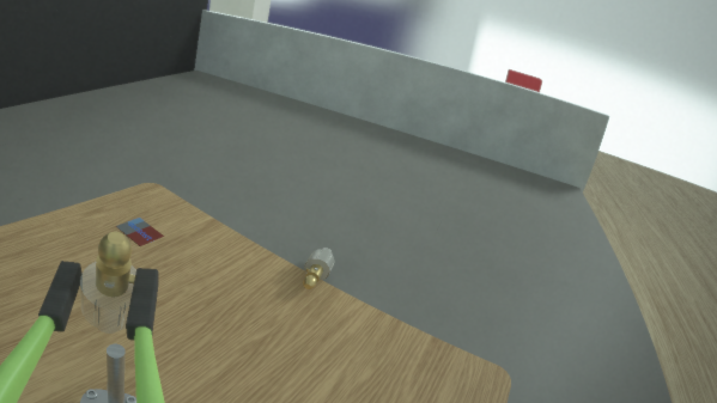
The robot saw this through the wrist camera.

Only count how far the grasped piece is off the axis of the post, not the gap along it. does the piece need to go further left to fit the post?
no

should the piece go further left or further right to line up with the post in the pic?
further right

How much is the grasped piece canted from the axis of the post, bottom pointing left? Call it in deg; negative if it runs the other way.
2

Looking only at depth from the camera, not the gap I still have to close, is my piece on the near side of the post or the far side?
It's on the far side.

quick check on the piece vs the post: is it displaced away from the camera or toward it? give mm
away from the camera, 1.3 mm

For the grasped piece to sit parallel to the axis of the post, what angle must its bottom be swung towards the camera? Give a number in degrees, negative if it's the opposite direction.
13

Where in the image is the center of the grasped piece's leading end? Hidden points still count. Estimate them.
[108, 321]

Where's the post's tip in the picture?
[115, 350]

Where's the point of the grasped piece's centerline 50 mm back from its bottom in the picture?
[114, 251]

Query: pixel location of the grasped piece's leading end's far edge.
[109, 308]

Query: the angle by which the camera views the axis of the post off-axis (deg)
38 degrees

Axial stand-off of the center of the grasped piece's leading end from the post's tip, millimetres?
19.6 mm

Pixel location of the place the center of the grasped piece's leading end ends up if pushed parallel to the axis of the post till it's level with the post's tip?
[109, 348]

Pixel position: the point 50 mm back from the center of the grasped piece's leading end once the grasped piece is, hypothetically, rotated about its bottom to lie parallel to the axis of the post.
[110, 229]
